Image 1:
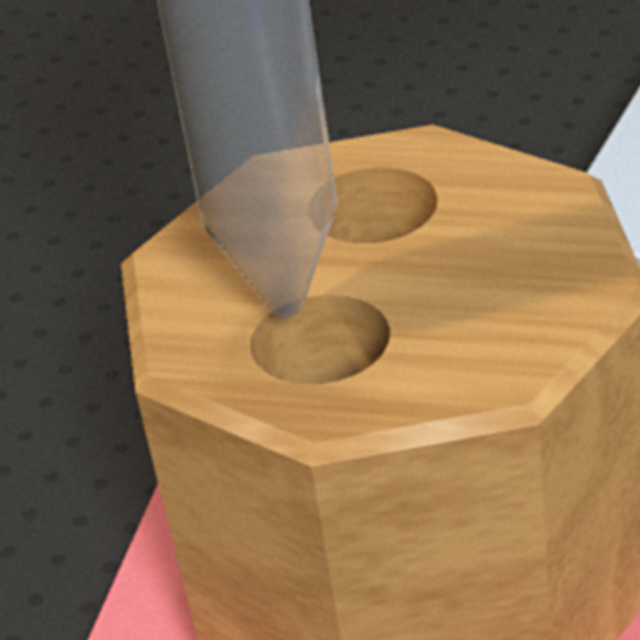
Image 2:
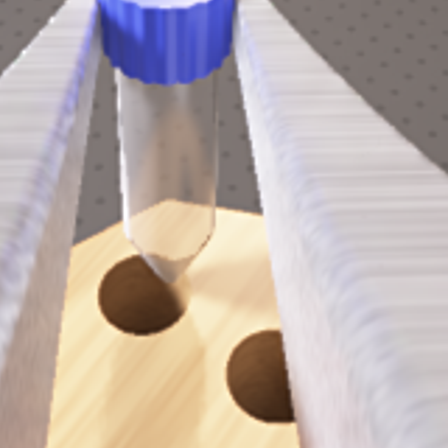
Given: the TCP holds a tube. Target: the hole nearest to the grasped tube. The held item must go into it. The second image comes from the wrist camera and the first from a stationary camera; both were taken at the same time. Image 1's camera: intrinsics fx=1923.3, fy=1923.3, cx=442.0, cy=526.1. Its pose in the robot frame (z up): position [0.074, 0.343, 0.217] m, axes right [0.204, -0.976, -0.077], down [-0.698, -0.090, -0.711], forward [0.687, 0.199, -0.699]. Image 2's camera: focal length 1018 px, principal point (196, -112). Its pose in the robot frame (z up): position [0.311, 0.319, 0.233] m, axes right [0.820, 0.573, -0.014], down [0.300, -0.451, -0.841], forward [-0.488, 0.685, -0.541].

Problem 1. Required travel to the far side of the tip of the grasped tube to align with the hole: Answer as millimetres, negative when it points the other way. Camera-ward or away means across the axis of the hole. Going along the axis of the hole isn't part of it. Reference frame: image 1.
-3.8

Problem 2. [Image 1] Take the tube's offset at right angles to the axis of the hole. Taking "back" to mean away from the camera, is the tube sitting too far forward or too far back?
too far back

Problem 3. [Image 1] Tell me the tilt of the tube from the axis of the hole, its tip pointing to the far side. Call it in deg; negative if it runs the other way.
-1.1

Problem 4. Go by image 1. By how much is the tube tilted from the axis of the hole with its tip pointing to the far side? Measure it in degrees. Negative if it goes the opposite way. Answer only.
-1.1
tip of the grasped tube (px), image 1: (286, 307)
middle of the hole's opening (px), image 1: (320, 338)
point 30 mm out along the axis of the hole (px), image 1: (285, 115)
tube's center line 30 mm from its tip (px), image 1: (246, 79)
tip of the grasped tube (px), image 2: (170, 273)
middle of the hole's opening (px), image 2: (144, 292)
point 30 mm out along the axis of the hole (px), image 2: (136, 173)
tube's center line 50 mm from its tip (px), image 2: (167, 57)
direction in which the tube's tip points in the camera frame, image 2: [-0.01, 0.84, 0.54]
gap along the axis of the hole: 2.2 mm
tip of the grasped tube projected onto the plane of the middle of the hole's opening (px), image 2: (170, 281)
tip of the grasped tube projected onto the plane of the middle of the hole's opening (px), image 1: (288, 322)

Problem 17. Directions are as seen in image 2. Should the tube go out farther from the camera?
No

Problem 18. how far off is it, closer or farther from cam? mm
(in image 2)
farther, 1.9 mm
